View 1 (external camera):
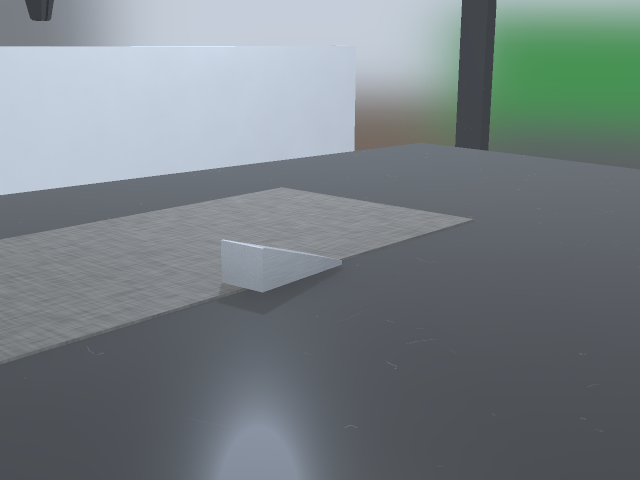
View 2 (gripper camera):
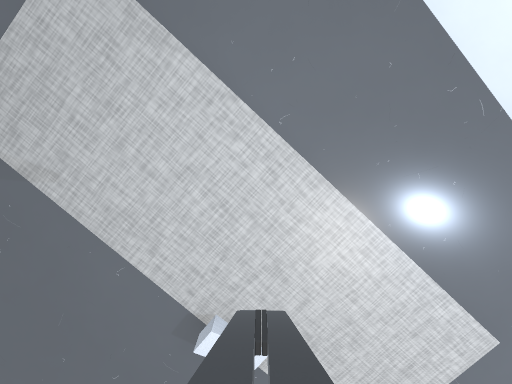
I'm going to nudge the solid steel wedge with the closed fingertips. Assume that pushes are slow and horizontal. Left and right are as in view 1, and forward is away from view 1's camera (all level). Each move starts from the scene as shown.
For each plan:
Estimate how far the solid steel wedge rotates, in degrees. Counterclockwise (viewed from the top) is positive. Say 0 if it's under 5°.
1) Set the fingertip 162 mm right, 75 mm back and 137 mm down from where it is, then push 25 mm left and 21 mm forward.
-19
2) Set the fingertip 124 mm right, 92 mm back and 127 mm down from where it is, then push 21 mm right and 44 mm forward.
14
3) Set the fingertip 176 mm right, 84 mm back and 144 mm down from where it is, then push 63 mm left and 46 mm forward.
-55
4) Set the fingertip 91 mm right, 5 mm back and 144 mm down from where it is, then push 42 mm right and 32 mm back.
27
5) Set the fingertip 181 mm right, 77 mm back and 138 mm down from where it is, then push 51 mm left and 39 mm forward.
-26
